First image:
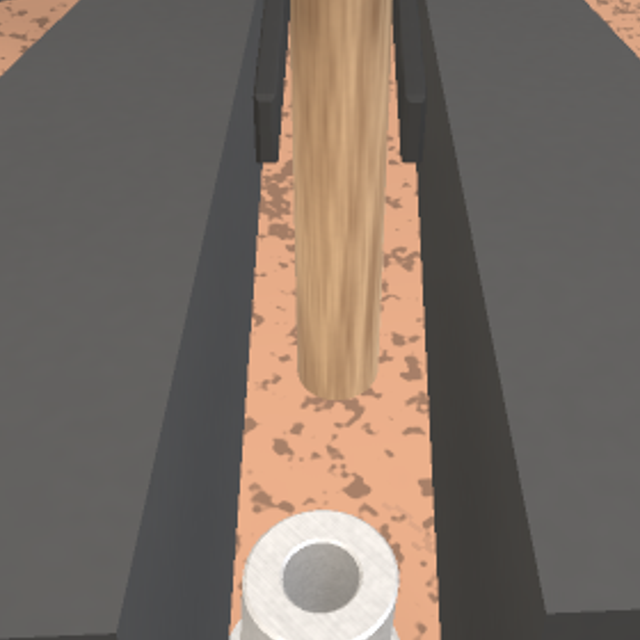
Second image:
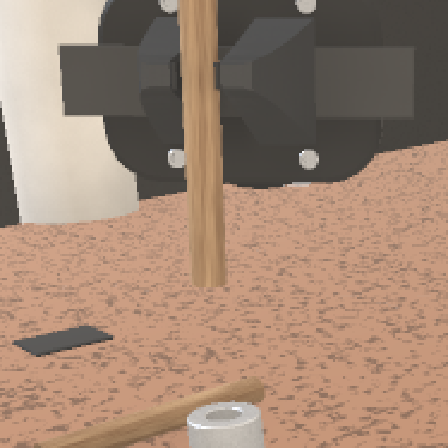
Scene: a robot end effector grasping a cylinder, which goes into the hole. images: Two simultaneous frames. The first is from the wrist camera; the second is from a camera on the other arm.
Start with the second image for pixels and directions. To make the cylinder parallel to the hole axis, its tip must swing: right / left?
Right
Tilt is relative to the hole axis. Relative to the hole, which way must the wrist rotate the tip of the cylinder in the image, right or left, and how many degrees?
Right, 4 degrees
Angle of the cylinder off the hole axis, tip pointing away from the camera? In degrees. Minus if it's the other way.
-4
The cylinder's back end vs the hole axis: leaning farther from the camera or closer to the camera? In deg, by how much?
Farther, 4°
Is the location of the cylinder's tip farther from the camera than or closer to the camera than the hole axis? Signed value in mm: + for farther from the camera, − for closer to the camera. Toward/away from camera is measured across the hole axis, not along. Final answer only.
-0.8
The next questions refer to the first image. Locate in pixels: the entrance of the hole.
x=321, y=574
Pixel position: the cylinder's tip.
x=338, y=366
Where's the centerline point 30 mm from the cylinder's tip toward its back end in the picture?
x=340, y=111
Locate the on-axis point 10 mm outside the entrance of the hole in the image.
x=327, y=512
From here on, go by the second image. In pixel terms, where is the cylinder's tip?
x=209, y=284
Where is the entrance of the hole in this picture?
x=223, y=413
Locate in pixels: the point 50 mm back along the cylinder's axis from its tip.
x=198, y=33
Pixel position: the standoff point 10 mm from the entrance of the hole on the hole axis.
x=218, y=371
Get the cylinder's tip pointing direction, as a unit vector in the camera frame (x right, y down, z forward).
[-0.01, 0.96, 0.29]
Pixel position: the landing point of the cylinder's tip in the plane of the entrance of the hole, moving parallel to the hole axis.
x=223, y=415
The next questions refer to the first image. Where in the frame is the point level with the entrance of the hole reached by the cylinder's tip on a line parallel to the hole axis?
x=320, y=568
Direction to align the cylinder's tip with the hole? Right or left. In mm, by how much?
Right, 0.2 mm
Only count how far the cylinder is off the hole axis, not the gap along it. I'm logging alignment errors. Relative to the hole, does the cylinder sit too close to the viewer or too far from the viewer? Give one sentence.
It sits too far from the viewer.
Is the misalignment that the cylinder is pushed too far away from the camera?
Yes
